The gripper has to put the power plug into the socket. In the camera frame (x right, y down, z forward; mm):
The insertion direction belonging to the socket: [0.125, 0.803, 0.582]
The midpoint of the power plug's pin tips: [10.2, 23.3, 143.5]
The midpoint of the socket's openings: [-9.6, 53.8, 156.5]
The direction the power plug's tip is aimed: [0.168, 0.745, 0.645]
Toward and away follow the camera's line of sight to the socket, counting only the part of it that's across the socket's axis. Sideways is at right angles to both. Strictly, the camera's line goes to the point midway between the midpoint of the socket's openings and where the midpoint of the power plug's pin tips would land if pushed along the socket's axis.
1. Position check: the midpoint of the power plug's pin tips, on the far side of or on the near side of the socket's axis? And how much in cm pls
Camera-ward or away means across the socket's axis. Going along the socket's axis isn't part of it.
0.38 cm to the far side

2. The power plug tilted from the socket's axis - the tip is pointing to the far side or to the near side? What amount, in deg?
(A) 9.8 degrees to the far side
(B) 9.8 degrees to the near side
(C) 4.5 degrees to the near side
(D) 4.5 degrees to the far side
D

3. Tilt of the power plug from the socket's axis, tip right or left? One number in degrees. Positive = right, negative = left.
3.2

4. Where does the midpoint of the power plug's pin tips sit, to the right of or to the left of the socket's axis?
right
